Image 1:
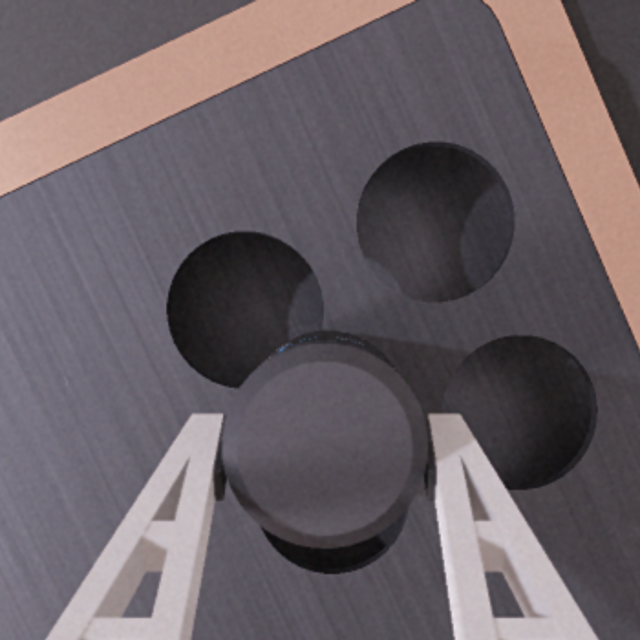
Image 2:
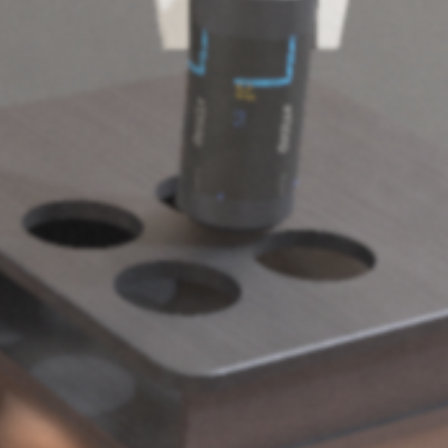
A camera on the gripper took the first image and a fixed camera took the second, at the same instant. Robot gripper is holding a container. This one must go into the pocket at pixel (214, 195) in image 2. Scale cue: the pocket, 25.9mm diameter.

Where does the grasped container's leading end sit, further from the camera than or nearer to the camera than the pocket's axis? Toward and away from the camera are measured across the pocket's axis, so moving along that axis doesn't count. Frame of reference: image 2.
Nearer
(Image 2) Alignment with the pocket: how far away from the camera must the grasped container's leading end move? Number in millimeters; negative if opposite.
15.2
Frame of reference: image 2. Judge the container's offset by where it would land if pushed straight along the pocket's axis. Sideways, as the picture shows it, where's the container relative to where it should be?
Too far right
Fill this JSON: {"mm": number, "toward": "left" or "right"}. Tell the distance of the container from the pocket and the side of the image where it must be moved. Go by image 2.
{"mm": 4.5, "toward": "left"}
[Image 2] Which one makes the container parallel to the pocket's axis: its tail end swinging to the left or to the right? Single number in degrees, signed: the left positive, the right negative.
0
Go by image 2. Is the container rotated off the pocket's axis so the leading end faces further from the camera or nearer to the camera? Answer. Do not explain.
Nearer
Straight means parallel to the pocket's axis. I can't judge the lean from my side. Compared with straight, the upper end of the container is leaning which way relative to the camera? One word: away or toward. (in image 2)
away
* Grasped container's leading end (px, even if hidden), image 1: (328, 404)
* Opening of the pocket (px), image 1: (332, 498)
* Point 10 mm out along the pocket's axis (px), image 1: (331, 507)
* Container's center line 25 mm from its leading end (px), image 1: (326, 422)
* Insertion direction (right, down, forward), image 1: [0.00, -0.10, 0.99]
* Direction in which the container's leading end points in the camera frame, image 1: [0.00, -0.13, 0.99]
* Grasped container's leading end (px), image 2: (234, 214)
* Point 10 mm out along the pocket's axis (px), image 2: (219, 151)
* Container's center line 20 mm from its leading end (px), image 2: (242, 123)
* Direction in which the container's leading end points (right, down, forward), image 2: [-0.03, 0.87, 0.50]
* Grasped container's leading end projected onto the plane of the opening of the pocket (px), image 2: (232, 225)
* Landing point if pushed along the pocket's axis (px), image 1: (328, 403)
